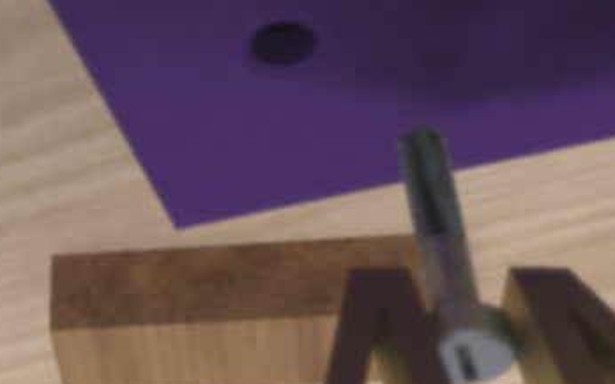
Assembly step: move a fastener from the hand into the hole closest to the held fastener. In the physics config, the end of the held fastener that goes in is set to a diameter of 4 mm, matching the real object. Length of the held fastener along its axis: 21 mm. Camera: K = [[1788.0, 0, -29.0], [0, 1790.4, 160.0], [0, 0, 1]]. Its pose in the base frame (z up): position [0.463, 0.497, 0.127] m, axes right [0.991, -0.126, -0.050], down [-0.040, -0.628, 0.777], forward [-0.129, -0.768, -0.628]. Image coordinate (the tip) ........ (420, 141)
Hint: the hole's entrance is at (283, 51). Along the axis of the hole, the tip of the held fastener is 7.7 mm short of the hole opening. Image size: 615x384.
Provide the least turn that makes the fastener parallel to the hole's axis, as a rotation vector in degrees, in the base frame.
[0, -3, 0]
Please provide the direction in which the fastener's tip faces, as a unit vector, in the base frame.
[-0.05, 0.00, -1.00]
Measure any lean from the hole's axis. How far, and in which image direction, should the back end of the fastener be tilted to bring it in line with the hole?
3° to the left
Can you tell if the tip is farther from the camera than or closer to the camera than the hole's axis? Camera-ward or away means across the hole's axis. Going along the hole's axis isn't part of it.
Farther
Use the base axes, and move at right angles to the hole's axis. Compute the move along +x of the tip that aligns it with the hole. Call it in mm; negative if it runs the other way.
-10.6
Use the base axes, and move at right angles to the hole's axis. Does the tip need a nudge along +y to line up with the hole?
Yes
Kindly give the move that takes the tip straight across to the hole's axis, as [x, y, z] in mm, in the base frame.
[-10.6, 3.2, 0.0]
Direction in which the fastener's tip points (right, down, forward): [0.00, -0.78, 0.63]
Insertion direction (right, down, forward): [0.05, -0.78, 0.63]
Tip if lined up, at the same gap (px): (289, 121)
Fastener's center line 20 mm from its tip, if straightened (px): (449, 348)
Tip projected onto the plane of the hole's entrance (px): (411, 70)
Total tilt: 3 degrees
